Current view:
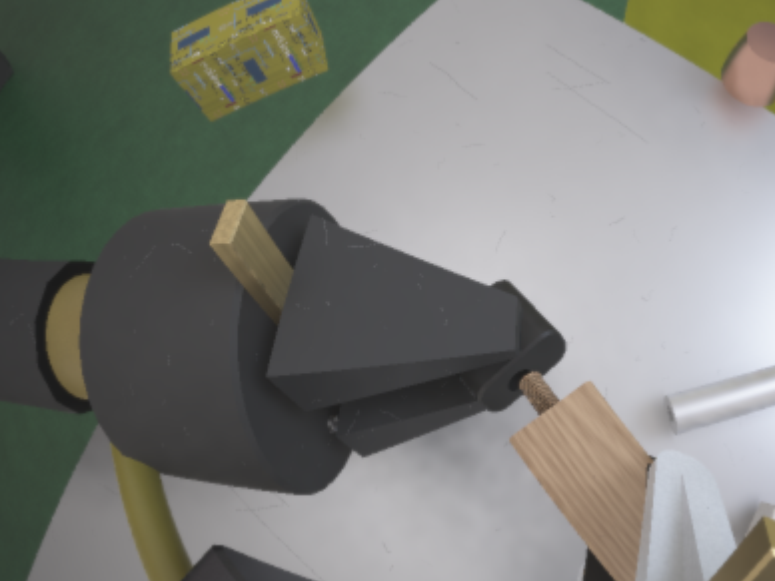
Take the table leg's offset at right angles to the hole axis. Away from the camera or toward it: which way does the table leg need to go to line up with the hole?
away
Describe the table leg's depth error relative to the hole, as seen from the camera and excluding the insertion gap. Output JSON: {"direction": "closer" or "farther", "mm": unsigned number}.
{"direction": "closer", "mm": 6.8}
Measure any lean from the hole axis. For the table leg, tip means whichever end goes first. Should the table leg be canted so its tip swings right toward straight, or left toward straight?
Left
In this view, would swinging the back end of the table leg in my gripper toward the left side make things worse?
Yes
